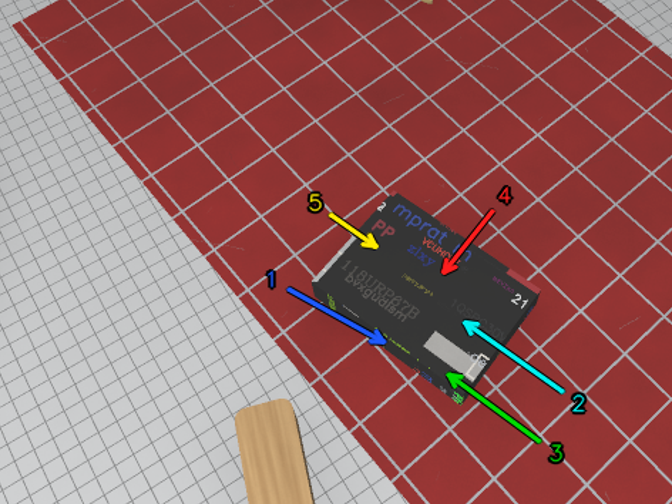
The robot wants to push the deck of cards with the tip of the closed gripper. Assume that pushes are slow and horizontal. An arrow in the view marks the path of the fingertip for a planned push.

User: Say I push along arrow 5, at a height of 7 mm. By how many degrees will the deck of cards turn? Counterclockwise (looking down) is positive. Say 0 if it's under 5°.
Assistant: 0
